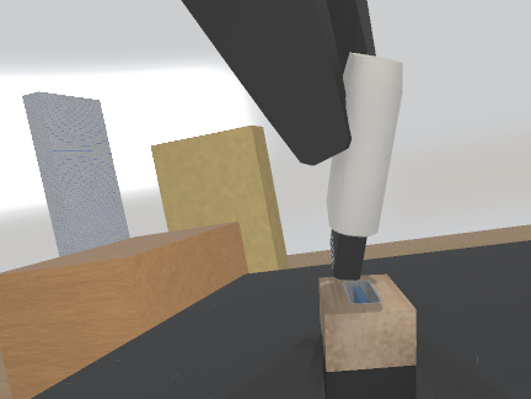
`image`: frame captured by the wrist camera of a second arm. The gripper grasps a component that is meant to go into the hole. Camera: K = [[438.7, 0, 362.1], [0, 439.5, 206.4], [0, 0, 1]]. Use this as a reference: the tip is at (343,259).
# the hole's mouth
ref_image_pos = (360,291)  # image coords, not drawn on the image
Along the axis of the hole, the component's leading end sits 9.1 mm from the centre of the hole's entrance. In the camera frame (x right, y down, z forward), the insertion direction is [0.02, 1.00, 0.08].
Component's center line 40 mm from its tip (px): (367,100)
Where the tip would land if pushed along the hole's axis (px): (344,294)
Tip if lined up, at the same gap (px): (360,257)

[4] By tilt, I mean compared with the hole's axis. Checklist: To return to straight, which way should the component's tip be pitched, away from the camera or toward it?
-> The tip should be pitched 16° toward the camera.

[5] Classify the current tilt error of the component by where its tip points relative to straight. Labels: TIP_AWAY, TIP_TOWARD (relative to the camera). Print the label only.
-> TIP_AWAY

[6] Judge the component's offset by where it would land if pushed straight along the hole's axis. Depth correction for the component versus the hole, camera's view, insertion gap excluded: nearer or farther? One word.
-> farther

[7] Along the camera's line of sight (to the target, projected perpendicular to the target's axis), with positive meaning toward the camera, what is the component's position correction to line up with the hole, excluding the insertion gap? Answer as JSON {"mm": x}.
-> {"mm": -2.4}

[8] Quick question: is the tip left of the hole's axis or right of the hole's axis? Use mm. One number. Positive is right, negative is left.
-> -4.2

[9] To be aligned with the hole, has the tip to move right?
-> Yes

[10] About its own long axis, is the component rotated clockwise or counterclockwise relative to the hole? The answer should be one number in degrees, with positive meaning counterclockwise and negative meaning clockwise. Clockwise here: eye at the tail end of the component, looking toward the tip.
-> 0

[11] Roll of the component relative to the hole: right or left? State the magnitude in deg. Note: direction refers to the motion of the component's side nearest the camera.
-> 0°

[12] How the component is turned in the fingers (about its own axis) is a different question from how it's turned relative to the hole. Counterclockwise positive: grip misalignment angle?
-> +29°

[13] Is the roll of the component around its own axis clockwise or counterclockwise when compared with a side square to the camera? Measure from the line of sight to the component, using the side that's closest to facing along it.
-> Counterclockwise
